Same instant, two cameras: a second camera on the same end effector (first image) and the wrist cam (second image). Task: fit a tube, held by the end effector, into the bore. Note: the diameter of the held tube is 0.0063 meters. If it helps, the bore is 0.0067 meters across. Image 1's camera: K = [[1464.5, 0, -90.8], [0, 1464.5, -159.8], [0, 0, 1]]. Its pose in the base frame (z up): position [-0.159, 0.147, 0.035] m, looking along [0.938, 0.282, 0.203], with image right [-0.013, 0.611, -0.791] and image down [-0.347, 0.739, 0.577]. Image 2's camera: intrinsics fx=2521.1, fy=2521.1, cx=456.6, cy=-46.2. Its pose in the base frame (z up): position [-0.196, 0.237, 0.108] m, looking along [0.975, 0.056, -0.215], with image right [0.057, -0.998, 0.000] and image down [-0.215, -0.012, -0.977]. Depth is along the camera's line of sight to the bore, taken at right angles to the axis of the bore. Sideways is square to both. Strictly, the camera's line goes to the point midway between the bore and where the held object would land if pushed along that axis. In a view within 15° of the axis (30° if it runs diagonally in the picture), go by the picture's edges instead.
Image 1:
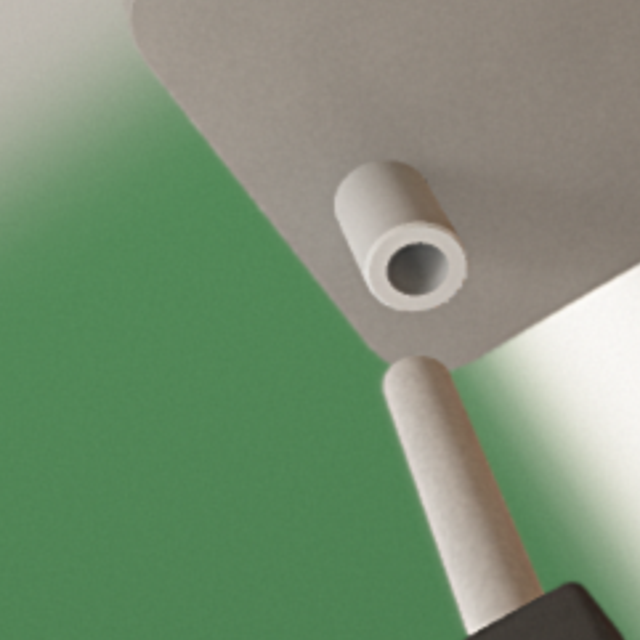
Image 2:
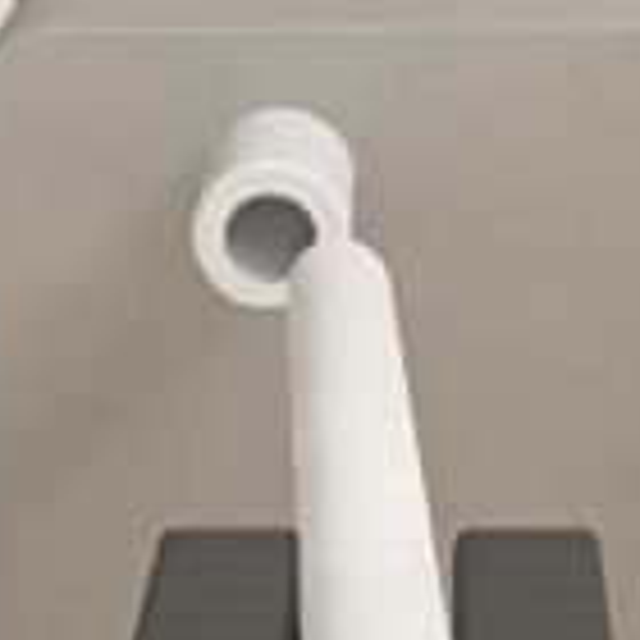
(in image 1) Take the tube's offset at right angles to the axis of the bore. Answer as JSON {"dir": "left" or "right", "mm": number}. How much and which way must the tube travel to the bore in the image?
{"dir": "right", "mm": 5.0}

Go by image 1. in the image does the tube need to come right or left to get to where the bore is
right

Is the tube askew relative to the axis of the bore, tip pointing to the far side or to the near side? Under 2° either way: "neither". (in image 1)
far side

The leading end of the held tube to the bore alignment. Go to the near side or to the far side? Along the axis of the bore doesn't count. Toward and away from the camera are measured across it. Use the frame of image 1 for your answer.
far side

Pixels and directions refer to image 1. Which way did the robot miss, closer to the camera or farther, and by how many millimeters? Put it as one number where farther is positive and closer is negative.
-4.6 mm

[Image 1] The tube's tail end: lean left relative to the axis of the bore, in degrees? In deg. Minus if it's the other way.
+2.3

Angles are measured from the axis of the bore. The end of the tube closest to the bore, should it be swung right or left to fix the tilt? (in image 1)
It should be swung left.
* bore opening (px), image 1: (417, 269)
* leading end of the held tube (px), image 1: (417, 385)
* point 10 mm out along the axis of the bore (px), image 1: (446, 325)
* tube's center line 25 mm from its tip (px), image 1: (494, 584)
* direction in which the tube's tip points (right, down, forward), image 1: [0.09, -0.26, 0.96]
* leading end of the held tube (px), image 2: (338, 288)
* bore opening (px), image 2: (270, 238)
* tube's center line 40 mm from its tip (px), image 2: (366, 560)
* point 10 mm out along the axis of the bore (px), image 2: (262, 286)
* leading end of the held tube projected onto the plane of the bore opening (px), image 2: (346, 181)
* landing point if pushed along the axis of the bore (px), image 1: (357, 254)

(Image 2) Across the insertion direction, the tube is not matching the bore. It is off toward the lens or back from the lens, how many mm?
Toward the lens, 4.8 mm.

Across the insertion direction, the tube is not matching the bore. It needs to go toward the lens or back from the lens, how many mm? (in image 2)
Back from the lens, 4.8 mm.

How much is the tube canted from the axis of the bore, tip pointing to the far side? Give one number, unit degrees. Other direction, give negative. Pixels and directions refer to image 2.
+2.2

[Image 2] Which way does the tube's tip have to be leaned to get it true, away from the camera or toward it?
Toward
